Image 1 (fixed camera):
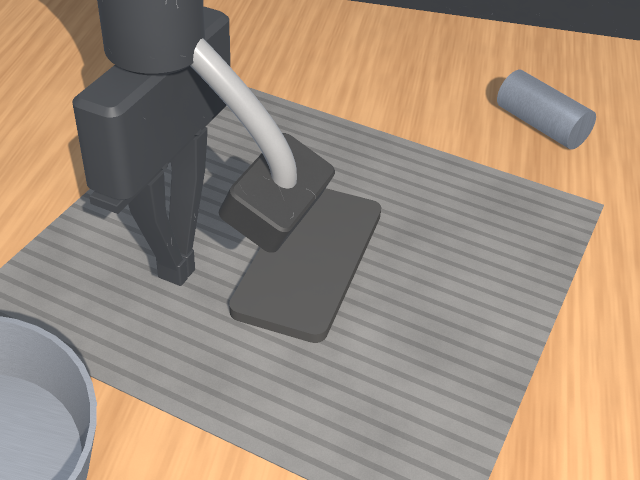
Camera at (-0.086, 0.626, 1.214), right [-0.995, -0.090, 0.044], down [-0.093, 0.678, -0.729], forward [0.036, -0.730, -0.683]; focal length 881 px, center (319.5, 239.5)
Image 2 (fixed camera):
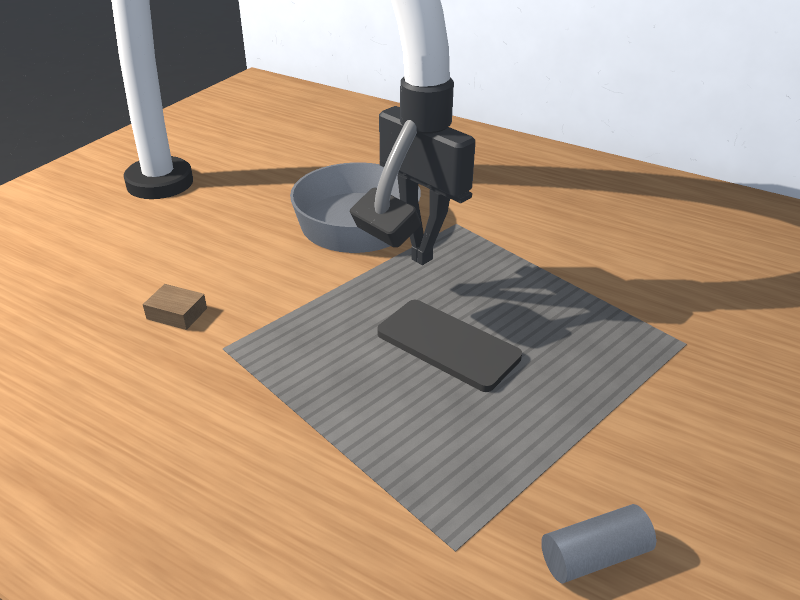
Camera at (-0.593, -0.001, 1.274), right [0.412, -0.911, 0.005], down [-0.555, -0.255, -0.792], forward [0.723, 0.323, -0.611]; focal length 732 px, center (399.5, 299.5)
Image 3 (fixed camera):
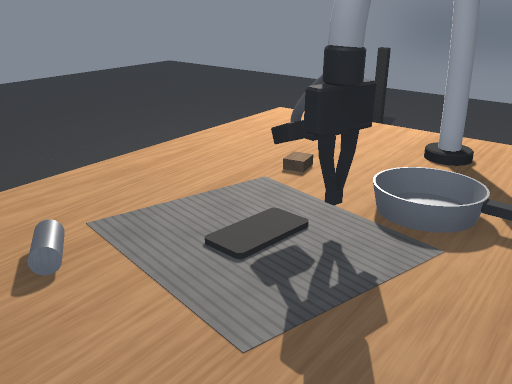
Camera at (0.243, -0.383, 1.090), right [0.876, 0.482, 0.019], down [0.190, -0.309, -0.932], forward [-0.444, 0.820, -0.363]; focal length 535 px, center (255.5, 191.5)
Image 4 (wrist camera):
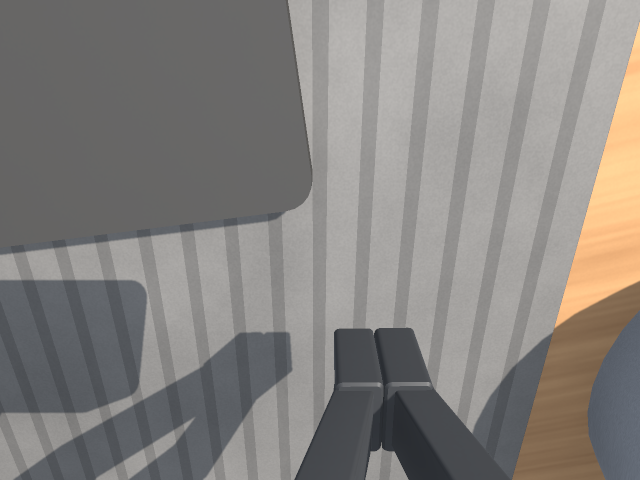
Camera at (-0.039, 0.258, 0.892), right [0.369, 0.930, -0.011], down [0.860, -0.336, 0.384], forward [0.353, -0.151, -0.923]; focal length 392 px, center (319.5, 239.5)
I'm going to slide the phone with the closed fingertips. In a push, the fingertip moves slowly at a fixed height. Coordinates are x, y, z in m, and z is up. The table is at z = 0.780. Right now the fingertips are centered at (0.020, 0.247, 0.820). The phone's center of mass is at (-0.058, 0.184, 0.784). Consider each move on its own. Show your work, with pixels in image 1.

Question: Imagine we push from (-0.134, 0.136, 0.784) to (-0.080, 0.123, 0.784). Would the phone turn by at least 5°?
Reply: Center of mass: (309, 256)
Path: (418, 221) to (346, 203)
Looking along the push, its line passes 0.064 m right of the center of mass.
Pushing on the right turns it counterclockwise.
Answer: Yes.

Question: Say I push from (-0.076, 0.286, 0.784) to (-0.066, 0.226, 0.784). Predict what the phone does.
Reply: Center of mass: (309, 256)
Path: (321, 373) to (314, 301)
Looking along the push, its line passes 0.001 m right of the center of mass.
That leaves almost no lever to turn it.
Answer: It slides along with almost no turn.
